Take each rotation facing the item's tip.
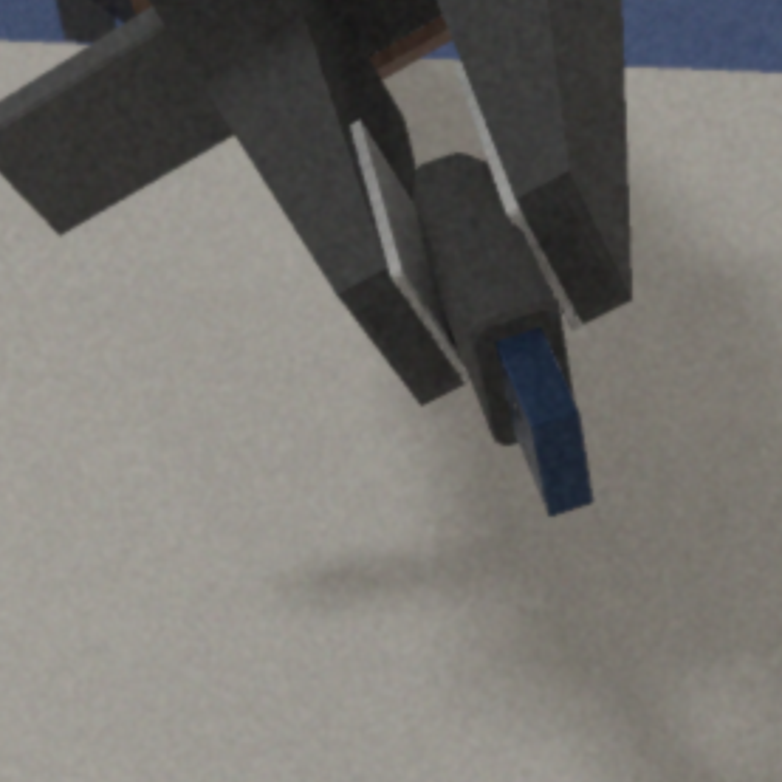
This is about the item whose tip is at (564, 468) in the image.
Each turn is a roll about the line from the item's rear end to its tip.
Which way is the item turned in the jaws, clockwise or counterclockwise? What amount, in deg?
clockwise, 15°

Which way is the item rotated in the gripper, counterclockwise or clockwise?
clockwise
